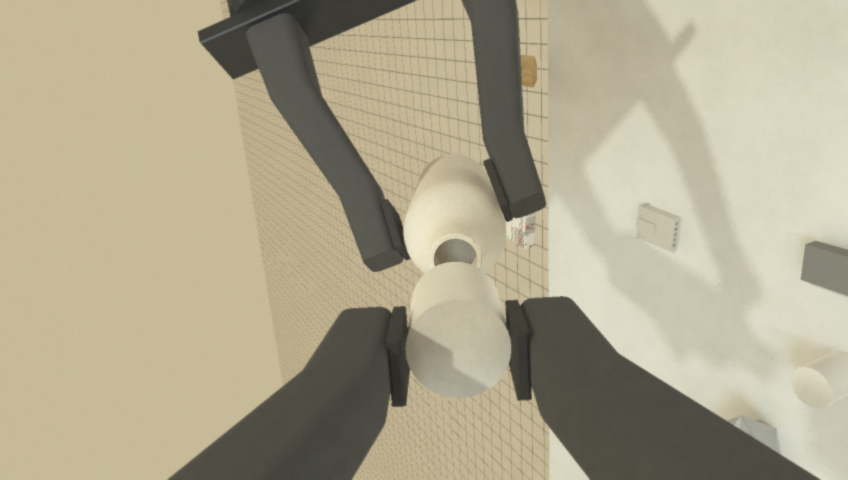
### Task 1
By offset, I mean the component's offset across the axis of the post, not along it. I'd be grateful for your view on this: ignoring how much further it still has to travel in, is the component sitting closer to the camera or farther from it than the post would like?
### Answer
farther
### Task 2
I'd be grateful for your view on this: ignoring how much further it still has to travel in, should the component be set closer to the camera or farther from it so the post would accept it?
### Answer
closer
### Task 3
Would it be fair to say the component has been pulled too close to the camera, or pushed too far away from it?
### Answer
pushed
